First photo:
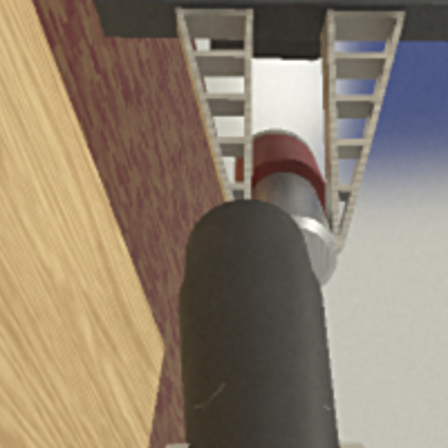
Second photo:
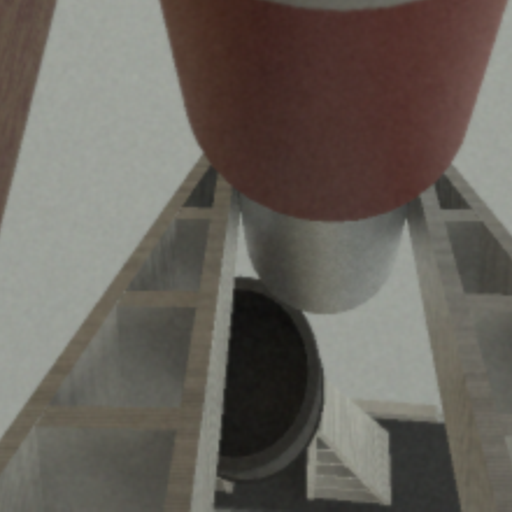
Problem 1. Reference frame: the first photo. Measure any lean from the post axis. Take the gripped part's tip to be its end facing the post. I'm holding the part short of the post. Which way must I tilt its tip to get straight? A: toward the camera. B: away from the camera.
B
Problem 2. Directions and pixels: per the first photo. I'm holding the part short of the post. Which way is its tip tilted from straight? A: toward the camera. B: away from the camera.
A
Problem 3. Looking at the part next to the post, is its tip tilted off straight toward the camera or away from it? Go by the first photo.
Its tip is tilted off toward the camera.
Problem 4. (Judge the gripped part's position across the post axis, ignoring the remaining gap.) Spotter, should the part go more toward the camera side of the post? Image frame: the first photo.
No
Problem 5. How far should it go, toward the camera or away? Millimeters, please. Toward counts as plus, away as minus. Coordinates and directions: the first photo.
-13 mm
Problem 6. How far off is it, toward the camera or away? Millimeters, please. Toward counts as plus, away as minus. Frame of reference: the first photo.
+13 mm
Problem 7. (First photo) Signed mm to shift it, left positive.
-11 mm
